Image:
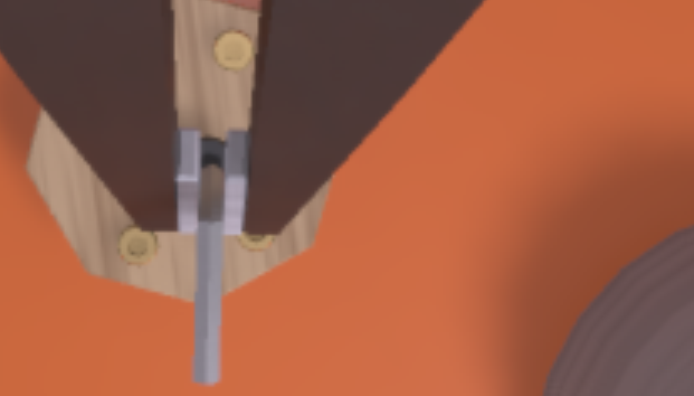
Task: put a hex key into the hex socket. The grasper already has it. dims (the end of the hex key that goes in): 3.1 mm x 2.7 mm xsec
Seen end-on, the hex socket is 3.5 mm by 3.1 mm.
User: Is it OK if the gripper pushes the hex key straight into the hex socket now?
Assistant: No. Roll the hex key 9° counterclockwise, as seen from its back end. Then slide it straight in.
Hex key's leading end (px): (211, 175)
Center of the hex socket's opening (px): (208, 165)
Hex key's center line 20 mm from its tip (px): (211, 198)
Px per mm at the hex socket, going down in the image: 7.2
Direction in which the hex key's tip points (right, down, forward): [0.00, -0.18, 0.98]

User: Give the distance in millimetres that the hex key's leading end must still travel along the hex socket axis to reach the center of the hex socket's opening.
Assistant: Can't tell exactly when looking along the axis: about 0 to 18 mm. A look from the side would settle it.
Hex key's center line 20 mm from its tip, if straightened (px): (211, 198)
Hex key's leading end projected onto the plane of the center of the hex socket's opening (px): (211, 165)
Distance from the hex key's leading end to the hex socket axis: 0.5 mm
